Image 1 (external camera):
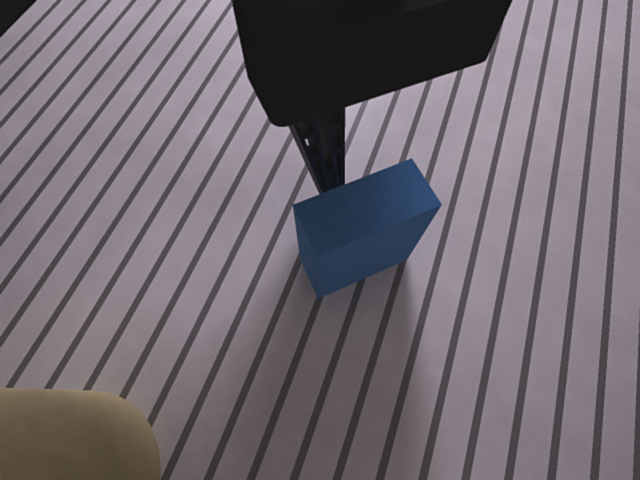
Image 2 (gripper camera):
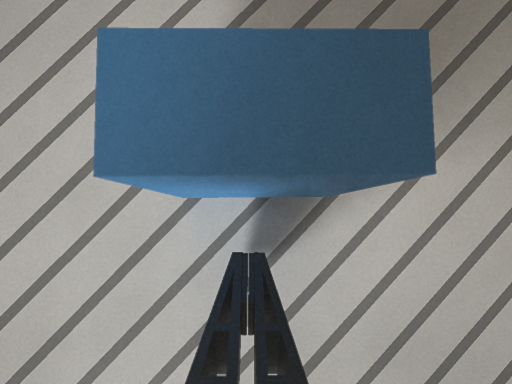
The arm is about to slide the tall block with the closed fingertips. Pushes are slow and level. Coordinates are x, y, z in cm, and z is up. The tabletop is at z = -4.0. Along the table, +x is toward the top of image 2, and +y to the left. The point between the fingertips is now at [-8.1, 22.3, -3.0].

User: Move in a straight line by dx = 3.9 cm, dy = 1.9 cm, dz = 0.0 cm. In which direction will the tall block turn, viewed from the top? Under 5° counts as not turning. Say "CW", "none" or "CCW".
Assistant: CW

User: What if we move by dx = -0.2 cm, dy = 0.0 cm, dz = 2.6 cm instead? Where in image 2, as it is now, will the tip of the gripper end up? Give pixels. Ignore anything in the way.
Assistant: [248, 296]

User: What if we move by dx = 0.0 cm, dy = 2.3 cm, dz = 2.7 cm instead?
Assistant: [155, 287]

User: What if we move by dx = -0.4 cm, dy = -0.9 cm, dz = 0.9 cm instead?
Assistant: [277, 285]
